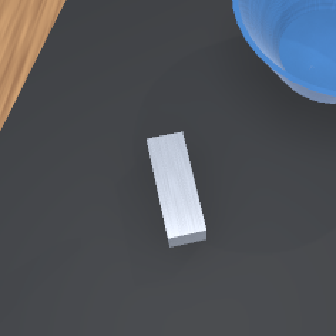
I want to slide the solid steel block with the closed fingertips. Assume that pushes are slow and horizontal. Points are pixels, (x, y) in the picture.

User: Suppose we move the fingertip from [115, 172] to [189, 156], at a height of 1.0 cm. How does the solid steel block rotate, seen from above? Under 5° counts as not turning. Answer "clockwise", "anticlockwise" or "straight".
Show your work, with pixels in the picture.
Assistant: In the picture, it goes mostly right.
The center of mass is at [176, 188].
The push's line passes above the center of mass.
Pushing right, above the center of mass, turns it clockwise.
Answer: clockwise
